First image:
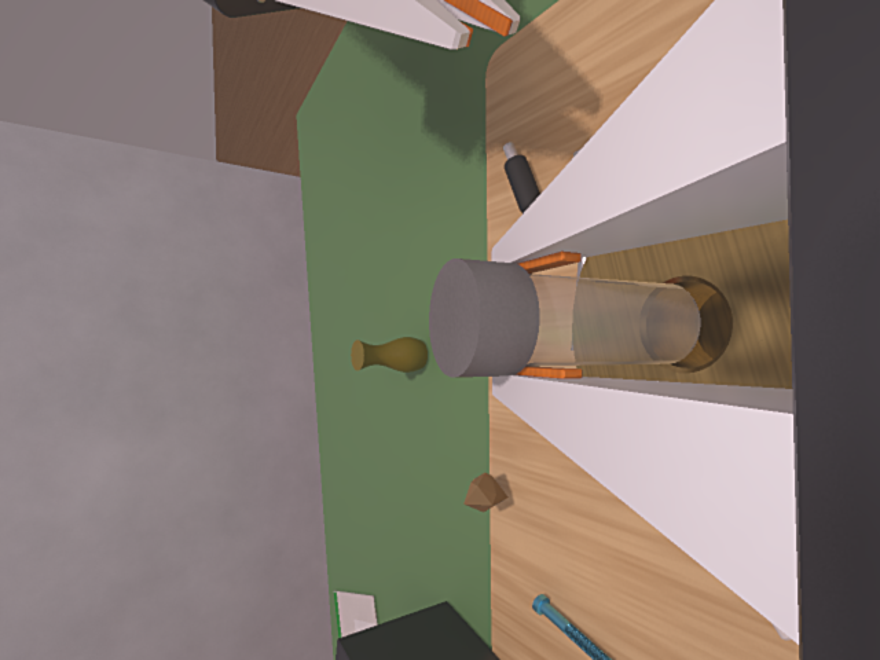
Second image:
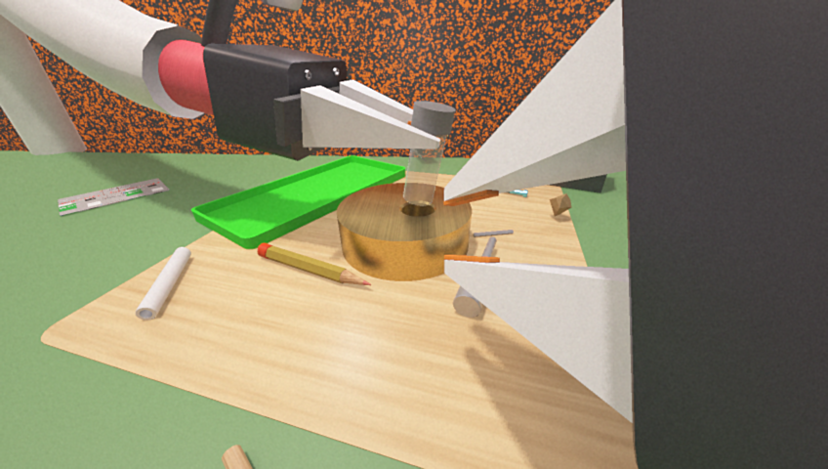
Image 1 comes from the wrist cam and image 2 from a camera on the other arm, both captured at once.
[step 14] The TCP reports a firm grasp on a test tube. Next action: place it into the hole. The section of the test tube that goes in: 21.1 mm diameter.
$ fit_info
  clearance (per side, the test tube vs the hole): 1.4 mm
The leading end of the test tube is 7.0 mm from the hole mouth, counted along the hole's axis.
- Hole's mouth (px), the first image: (682, 324)
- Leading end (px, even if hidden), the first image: (668, 323)
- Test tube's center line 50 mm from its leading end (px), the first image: (505, 319)
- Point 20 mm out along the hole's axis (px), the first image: (637, 322)
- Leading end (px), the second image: (417, 199)
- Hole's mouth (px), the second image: (417, 208)
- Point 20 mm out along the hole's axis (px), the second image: (417, 182)
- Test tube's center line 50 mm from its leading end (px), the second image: (430, 128)
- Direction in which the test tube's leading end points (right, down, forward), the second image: [-0.16, 0.82, 0.55]
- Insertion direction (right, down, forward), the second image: [0.01, 0.86, 0.51]
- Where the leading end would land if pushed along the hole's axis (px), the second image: (417, 208)
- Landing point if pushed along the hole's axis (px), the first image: (682, 324)
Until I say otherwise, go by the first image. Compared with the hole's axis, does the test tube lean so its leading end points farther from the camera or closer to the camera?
Closer
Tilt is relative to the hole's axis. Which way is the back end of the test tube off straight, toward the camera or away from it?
Away from the camera, by 10°.
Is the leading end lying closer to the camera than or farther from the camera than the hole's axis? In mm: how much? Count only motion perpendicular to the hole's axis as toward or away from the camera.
Closer, 0.2 mm
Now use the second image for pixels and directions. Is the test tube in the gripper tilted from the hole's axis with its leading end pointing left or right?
Left
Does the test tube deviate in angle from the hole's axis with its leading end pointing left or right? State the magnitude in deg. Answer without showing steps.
Left, 9°
